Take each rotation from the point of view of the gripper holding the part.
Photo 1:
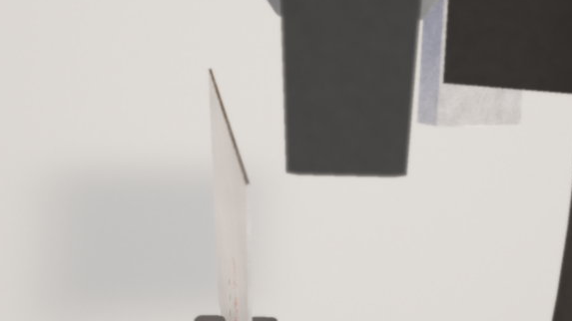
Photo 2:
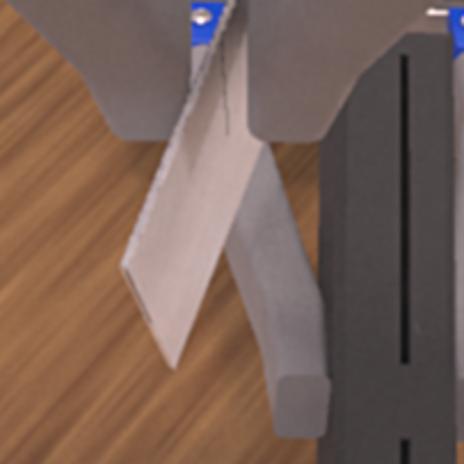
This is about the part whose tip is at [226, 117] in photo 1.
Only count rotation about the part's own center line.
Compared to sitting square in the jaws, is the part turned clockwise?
Yes

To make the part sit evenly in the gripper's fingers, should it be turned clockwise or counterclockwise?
Counterclockwise
